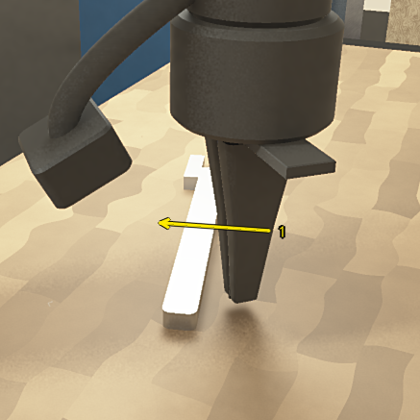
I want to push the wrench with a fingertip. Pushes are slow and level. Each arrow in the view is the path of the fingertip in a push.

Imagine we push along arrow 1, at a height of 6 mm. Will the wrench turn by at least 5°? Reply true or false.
true
